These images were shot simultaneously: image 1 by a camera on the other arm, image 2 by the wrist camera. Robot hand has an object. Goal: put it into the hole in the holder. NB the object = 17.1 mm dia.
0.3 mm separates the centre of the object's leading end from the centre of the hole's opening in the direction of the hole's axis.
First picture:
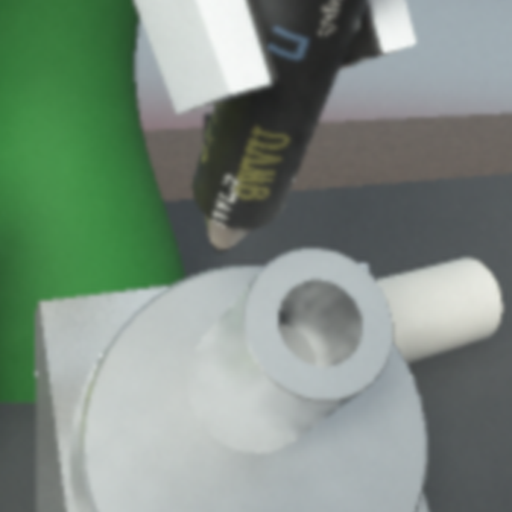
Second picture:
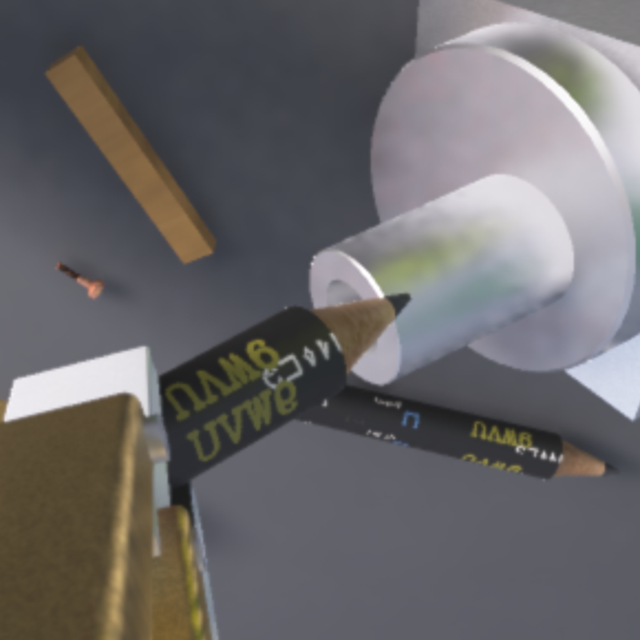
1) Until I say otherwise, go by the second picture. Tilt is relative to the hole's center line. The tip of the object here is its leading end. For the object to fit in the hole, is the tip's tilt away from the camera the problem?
Yes
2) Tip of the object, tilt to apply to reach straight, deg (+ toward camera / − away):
9°
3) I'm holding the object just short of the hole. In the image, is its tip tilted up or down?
Up
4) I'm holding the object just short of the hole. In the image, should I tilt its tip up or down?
Down
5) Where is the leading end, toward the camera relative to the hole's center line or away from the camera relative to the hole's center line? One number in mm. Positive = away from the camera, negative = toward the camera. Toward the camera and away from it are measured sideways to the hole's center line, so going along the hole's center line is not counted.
-25
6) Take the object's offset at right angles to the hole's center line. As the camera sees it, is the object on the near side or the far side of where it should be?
the near side
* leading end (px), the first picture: (218, 251)
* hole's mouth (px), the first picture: (321, 322)
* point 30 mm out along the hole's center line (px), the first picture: (378, 269)
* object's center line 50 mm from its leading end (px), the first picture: (270, 102)
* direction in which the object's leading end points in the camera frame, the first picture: [-0.34, 0.59, 0.74]
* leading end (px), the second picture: (407, 297)
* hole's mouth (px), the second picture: (350, 318)
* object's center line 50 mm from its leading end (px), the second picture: (184, 422)
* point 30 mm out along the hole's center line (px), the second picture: (228, 375)
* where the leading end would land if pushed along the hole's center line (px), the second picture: (408, 296)
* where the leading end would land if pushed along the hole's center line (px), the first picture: (218, 251)
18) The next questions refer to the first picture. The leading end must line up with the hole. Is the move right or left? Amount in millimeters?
right, 22 mm
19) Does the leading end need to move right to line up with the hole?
yes
